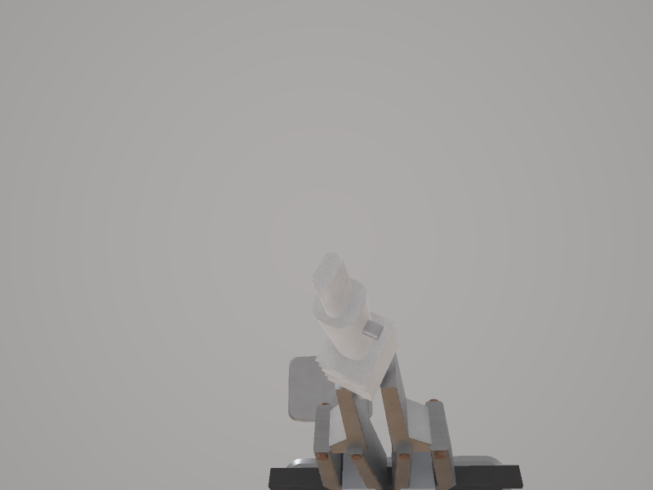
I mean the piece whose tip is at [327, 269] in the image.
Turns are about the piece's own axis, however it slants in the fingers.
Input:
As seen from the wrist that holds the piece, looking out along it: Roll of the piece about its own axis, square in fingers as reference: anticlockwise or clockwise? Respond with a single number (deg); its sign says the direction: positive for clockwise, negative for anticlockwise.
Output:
-28.1

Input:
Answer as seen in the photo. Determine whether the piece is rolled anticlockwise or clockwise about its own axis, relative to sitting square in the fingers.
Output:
clockwise

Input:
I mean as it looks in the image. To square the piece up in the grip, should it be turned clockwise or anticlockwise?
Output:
anticlockwise
